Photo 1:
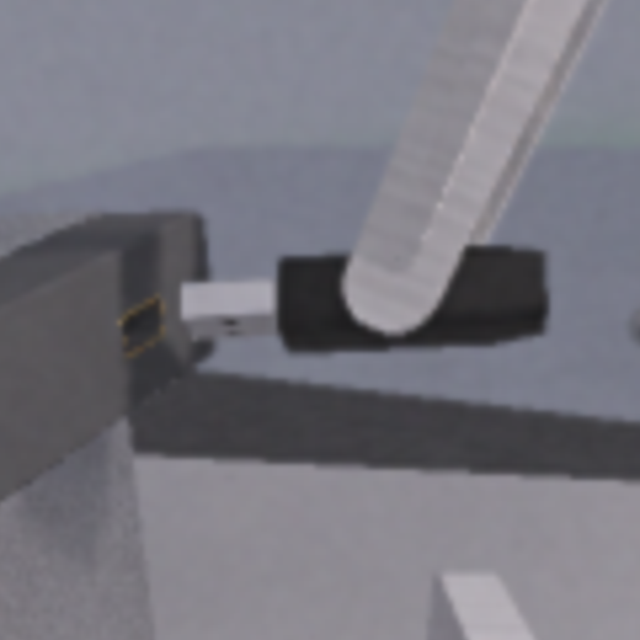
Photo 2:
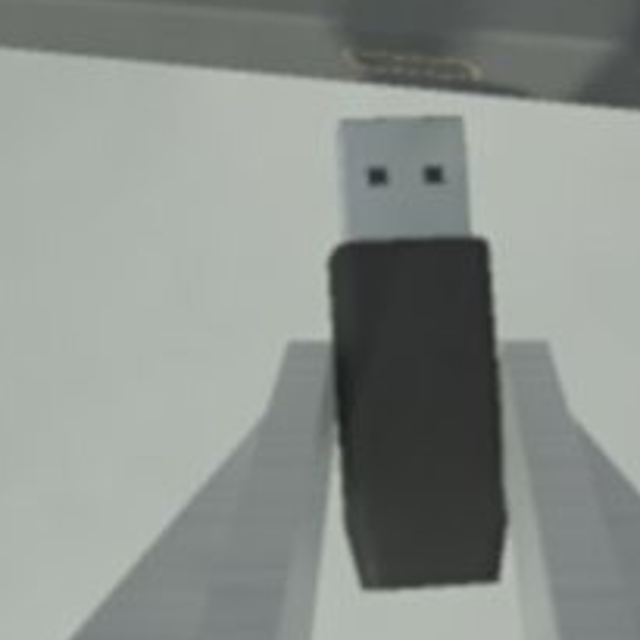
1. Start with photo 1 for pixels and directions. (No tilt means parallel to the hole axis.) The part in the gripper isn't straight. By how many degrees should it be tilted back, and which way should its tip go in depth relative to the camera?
15°, tip away from the camera
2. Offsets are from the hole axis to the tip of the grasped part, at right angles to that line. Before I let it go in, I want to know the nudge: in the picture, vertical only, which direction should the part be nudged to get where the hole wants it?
Down
